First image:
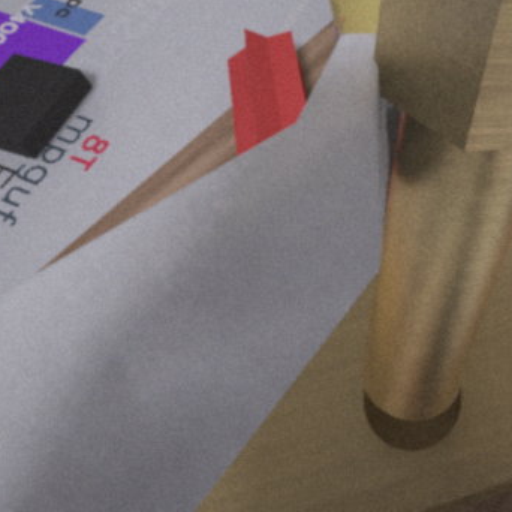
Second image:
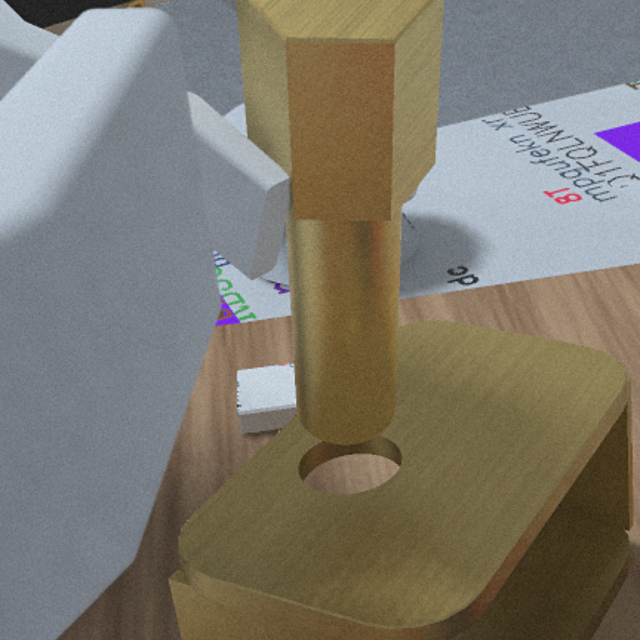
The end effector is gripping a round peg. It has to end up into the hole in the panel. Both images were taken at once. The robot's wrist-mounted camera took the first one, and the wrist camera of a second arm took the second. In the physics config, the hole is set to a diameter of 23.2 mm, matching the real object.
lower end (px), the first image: [411, 371]
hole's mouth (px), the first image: [412, 396]
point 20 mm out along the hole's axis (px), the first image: [409, 375]
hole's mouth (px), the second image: [350, 462]
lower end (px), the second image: [346, 404]
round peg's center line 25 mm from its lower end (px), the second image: [345, 330]
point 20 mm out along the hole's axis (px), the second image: [340, 387]
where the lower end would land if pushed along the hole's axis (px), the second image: [354, 466]
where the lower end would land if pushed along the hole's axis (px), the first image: [413, 388]

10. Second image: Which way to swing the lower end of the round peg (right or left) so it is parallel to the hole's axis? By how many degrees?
4° right

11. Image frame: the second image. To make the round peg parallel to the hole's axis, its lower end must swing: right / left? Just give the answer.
right

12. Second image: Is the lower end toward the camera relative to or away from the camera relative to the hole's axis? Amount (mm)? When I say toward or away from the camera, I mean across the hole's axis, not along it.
1.5 mm toward

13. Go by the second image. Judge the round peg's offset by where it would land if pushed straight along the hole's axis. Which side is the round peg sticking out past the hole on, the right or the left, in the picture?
right

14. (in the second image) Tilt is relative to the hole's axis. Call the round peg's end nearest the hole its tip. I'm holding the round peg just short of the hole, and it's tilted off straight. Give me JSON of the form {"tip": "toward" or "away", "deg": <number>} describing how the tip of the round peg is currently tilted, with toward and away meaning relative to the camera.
{"tip": "away", "deg": 21}

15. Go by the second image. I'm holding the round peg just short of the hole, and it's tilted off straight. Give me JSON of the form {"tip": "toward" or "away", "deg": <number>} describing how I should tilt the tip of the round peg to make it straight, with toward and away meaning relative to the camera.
{"tip": "toward", "deg": 21}
